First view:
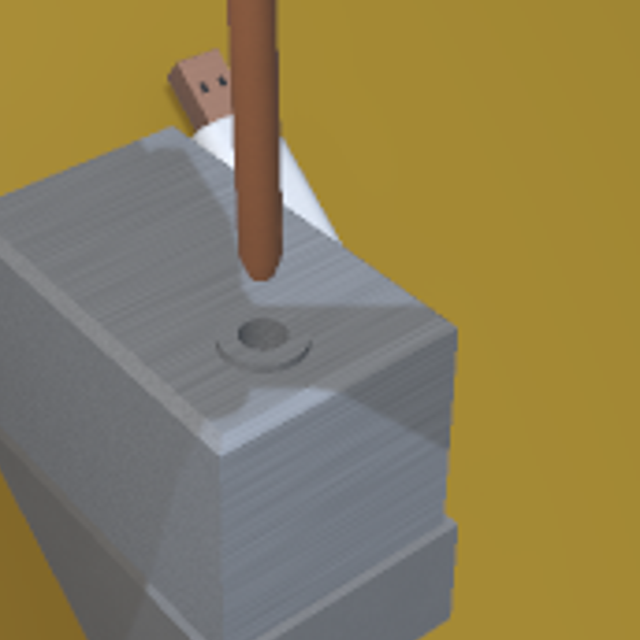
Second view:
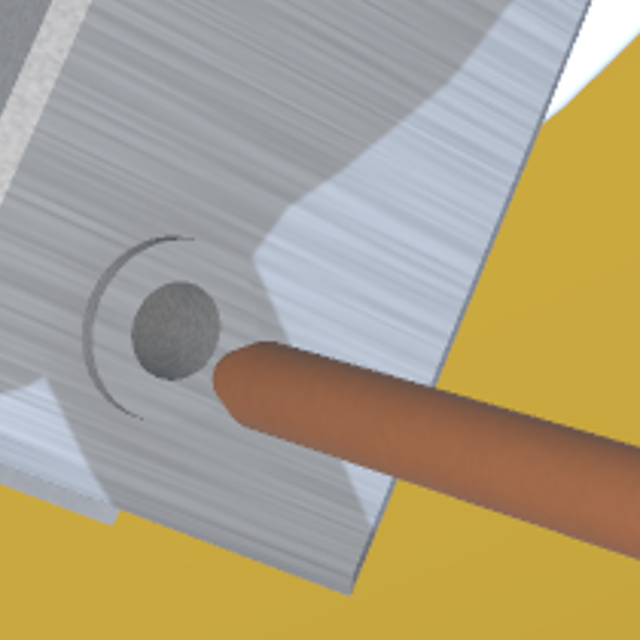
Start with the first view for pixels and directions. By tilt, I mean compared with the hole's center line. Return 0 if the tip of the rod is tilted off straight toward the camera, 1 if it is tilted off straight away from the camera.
1

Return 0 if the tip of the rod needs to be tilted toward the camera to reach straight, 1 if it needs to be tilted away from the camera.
0

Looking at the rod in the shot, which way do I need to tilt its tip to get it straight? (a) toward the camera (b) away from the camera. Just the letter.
a

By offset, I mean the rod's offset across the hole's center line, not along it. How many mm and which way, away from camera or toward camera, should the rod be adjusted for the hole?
2.4 mm away from the camera.

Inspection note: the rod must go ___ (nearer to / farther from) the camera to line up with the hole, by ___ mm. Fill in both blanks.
Farther from, 2.4 mm

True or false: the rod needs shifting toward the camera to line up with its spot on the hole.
False

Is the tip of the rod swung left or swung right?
It's swung right.

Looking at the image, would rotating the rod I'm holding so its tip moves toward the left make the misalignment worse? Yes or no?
No
